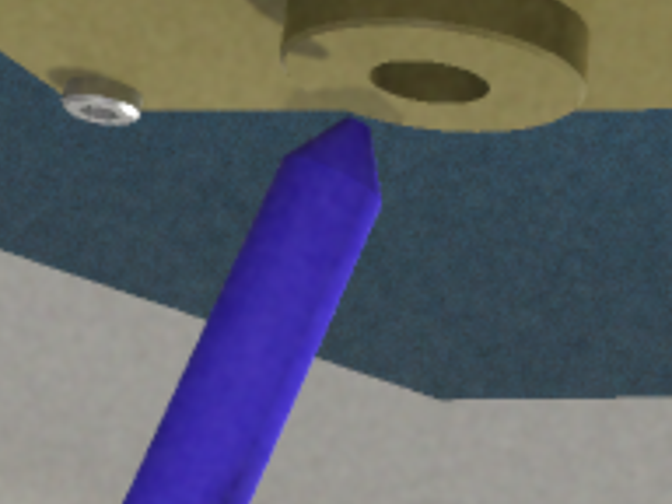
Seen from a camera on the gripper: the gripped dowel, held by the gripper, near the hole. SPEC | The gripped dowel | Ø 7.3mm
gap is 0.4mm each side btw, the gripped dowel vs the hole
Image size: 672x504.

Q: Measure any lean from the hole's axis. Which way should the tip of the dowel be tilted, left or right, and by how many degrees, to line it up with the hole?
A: Left, 16.6 degrees
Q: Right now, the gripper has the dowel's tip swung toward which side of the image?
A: Right
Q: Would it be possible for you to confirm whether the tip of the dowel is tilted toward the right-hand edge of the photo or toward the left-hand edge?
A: It is tilted toward the right-hand edge.
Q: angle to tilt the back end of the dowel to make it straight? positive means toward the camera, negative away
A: +3.8°
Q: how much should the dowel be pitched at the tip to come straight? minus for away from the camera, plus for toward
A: -3.8°
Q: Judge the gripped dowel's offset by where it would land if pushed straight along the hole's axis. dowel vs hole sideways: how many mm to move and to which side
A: 4.4 mm, right
